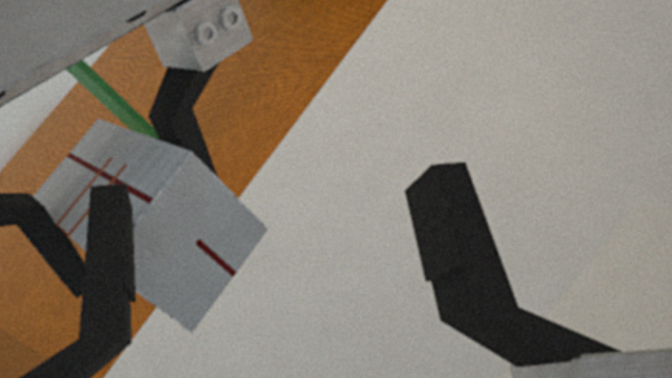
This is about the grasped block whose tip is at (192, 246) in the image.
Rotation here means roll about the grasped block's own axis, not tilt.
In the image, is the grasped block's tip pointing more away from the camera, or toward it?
toward
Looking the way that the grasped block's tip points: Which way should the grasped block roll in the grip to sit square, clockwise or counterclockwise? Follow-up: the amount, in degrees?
counterclockwise, 18 deg
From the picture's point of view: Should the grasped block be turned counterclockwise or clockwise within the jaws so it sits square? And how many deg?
clockwise, 18 deg
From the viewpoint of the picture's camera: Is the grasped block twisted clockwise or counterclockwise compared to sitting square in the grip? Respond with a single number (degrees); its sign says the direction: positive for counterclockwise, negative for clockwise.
18
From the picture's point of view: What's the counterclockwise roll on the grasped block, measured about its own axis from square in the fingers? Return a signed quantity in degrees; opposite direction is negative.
18
